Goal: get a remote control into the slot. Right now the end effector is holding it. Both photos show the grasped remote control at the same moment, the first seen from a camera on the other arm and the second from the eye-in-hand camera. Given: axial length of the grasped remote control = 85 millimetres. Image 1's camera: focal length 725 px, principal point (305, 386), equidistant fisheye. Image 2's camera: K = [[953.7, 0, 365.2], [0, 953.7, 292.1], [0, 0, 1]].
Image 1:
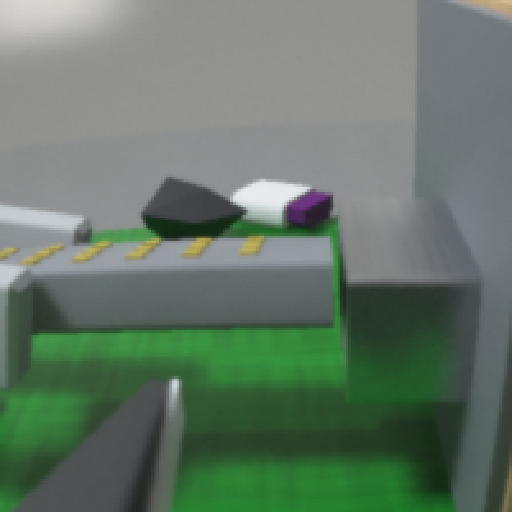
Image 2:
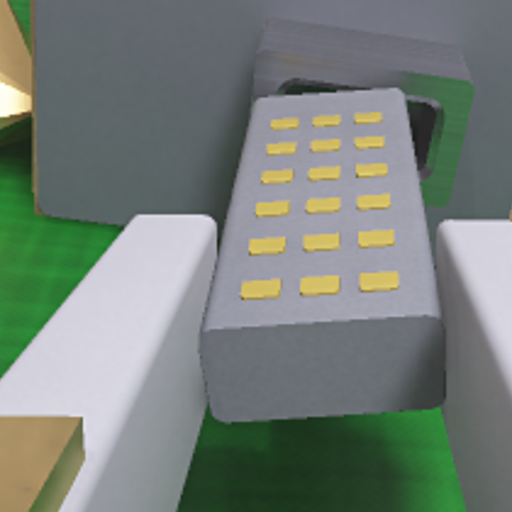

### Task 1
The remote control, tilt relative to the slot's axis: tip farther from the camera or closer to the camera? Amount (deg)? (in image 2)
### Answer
0 degrees
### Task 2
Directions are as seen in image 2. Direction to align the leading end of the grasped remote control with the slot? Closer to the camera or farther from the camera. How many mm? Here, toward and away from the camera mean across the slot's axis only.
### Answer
2 mm farther
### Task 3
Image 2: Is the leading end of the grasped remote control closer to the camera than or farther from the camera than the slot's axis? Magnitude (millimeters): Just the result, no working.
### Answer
2 mm closer
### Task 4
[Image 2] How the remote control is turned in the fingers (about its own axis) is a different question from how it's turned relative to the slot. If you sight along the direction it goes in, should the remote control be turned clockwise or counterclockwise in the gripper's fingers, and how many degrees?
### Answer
Clockwise, 6 degrees
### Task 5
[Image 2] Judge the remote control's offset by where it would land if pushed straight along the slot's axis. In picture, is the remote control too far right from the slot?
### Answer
No
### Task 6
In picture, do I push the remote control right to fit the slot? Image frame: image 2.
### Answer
Yes
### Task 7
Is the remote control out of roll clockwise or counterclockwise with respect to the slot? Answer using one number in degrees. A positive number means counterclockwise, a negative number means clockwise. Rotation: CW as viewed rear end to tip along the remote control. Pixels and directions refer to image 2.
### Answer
13
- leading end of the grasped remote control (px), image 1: (332, 278)
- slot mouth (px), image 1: (342, 293)
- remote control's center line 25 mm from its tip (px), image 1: (217, 280)
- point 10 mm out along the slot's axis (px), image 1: (295, 294)
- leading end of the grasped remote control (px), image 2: (331, 127)
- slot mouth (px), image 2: (356, 132)
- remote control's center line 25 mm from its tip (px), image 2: (329, 177)
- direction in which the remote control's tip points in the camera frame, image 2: [-0.02, -0.51, 0.86]
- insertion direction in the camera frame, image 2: [-0.03, -0.51, 0.86]
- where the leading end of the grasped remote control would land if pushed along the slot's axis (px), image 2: (331, 123)
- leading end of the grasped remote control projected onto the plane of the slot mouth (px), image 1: (341, 278)
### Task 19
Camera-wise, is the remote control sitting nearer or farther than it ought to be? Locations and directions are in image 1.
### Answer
farther
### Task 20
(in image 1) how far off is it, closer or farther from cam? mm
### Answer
farther, 5 mm
